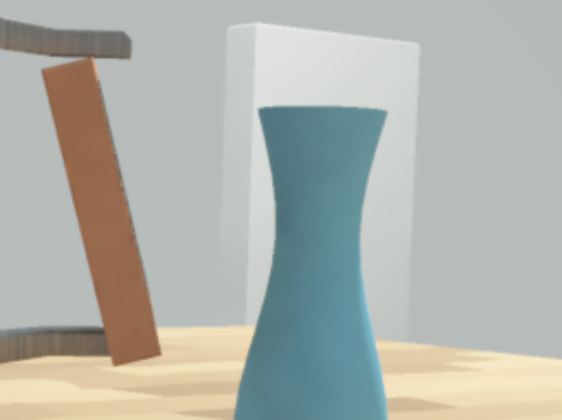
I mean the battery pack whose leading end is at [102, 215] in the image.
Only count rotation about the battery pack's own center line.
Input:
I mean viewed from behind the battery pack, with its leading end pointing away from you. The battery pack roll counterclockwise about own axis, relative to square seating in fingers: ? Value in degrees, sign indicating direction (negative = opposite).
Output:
-15

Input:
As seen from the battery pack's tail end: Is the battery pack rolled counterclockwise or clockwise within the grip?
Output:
clockwise

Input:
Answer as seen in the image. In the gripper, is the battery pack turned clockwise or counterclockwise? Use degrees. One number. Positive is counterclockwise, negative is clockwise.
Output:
+15

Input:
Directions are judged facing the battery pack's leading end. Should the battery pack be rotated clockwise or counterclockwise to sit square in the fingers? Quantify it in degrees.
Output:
clockwise, 15°
